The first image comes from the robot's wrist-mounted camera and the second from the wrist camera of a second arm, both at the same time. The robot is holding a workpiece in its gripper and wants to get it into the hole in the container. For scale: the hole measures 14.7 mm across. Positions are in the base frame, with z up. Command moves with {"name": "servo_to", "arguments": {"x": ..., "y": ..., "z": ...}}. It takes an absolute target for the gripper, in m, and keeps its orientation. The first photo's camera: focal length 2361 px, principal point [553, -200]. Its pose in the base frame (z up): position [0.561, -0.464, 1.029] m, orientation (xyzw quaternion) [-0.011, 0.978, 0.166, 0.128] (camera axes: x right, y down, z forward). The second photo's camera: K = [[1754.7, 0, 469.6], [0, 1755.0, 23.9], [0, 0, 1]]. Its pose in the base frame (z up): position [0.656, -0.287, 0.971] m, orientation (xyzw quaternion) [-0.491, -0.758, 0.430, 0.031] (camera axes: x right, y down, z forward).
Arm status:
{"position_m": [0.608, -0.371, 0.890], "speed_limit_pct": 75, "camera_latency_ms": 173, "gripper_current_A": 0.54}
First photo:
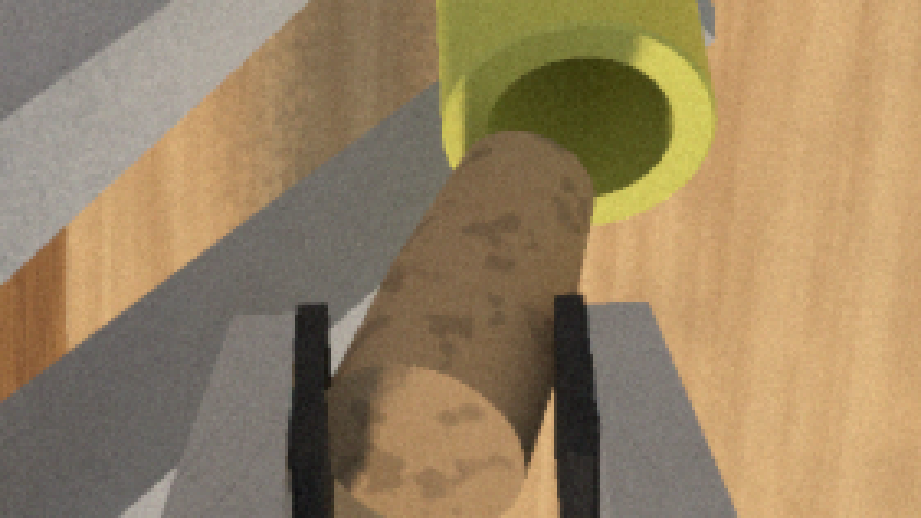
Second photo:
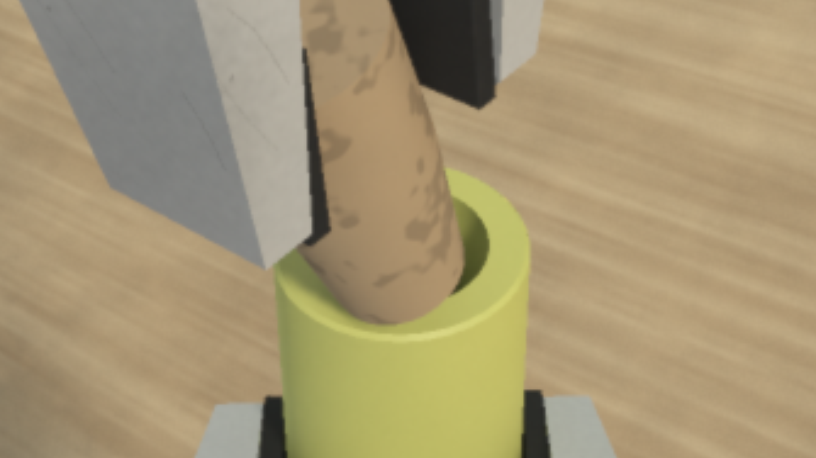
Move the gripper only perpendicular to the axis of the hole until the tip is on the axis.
{"name": "servo_to", "arguments": {"x": 0.604, "y": -0.374, "z": 0.889}}
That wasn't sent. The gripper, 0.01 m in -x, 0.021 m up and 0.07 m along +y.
{"name": "servo_to", "arguments": {"x": 0.598, "y": -0.301, "z": 0.911}}
